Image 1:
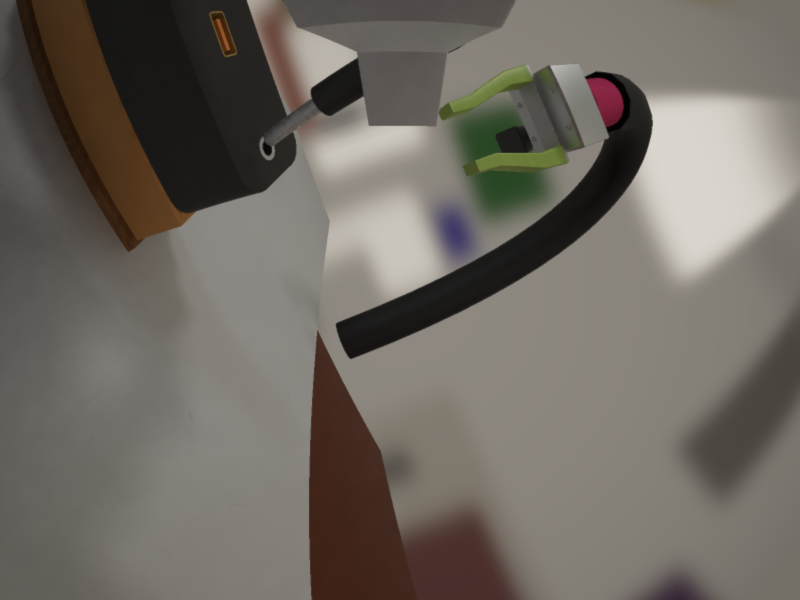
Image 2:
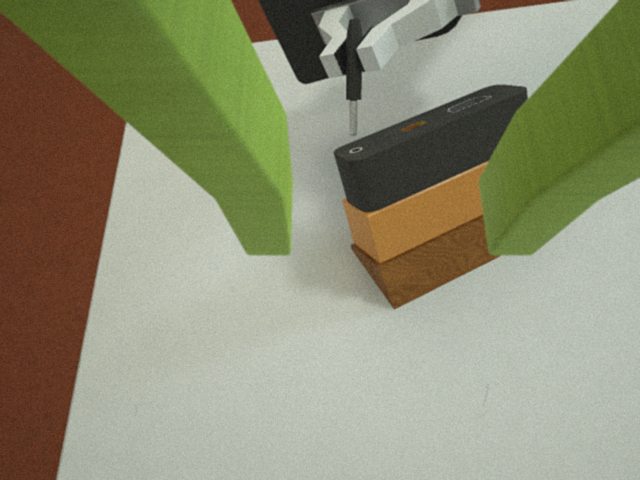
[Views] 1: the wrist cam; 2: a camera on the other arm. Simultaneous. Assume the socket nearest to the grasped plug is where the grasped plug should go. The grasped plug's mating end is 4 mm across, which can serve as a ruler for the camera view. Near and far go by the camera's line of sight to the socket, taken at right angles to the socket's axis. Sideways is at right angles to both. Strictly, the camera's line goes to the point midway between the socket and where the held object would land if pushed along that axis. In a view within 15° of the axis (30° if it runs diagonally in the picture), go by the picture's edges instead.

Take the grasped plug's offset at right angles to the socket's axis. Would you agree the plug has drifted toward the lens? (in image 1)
Yes

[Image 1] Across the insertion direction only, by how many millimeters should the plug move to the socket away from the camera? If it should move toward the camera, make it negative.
+7.2 mm

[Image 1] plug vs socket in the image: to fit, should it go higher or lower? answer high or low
low

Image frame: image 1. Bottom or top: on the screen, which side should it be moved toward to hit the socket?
bottom

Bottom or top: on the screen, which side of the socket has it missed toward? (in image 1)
top

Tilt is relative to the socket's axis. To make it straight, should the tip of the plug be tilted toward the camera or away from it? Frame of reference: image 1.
The tip should be tilted 4° toward the camera.

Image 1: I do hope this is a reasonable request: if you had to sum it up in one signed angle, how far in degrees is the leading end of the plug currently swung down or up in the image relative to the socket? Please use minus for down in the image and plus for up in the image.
-16°

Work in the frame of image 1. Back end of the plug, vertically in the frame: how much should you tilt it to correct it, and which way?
16°, down

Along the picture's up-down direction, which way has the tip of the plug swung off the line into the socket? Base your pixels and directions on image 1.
Downward
